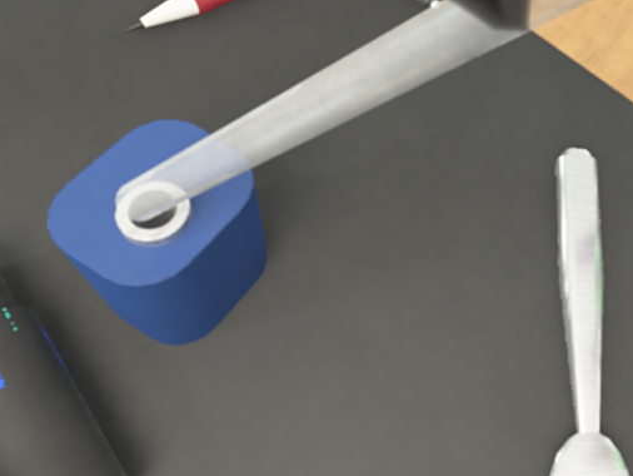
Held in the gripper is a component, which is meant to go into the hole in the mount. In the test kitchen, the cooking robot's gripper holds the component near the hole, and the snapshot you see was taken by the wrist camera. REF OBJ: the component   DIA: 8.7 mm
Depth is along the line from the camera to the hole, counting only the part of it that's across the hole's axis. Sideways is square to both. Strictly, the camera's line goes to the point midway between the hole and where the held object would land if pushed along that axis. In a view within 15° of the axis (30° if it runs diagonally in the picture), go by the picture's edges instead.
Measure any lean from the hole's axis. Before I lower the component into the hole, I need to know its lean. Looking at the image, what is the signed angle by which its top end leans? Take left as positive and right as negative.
-24°
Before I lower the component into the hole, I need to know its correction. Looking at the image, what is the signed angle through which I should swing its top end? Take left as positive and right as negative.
24°
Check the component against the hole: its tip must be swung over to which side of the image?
Right
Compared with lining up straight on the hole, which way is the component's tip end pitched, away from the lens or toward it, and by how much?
Away from the lens, 23°
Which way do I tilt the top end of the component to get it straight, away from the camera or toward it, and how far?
Away from the camera, 23 degrees
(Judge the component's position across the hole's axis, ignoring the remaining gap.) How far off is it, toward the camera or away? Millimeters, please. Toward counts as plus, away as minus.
+5 mm
